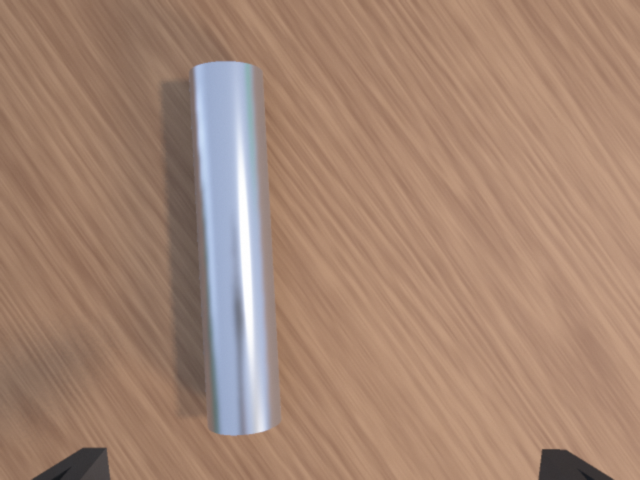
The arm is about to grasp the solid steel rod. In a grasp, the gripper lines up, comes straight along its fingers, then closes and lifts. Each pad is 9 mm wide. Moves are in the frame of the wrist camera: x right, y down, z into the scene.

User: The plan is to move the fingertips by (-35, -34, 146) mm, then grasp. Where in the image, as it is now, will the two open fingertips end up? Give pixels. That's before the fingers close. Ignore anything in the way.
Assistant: (162, 244) and (316, 244)

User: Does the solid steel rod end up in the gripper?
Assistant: Yes.
